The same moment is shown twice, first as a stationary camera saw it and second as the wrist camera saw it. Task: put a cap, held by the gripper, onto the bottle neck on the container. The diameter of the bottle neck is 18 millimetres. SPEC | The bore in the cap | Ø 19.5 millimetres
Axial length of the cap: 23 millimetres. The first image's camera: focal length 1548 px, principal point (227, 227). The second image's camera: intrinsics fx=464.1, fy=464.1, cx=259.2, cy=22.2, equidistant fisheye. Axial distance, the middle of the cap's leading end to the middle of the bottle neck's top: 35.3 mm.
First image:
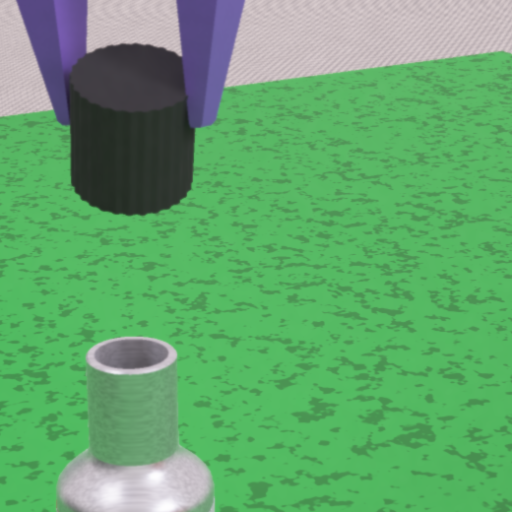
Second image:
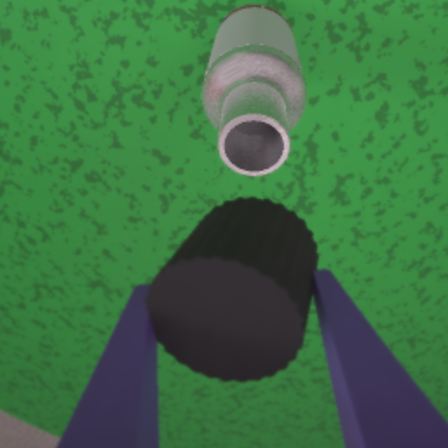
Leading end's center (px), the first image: (131, 178)
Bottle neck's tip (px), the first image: (131, 353)
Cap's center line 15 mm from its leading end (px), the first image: (133, 113)
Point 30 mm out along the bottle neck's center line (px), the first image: (127, 208)
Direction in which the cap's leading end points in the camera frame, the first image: [-0.05, 0.79, 0.61]
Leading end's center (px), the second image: (255, 253)
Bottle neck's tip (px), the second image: (254, 146)
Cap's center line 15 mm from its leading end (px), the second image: (235, 296)
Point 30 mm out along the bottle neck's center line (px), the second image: (253, 226)
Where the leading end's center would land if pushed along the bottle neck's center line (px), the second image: (255, 155)
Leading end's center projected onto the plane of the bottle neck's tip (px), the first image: (136, 349)
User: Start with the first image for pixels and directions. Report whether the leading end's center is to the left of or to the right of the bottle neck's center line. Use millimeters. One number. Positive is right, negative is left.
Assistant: 1.0
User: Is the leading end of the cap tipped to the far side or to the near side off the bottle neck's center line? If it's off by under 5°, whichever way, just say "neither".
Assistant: Far side
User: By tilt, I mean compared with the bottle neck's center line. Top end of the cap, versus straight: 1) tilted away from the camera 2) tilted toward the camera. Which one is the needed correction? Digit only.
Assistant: 1
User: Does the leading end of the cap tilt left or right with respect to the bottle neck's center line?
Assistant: Left
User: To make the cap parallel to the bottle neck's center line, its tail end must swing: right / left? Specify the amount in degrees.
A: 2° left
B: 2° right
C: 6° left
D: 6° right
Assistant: A
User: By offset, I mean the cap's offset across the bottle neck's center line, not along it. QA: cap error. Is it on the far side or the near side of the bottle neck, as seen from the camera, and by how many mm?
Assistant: Far side, 2.2 mm
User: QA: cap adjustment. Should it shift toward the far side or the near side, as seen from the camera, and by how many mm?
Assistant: Near side, 2.2 mm
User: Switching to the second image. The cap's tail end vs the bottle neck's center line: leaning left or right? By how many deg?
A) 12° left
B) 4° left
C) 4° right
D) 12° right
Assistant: A
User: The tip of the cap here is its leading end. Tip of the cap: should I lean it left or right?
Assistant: Left.
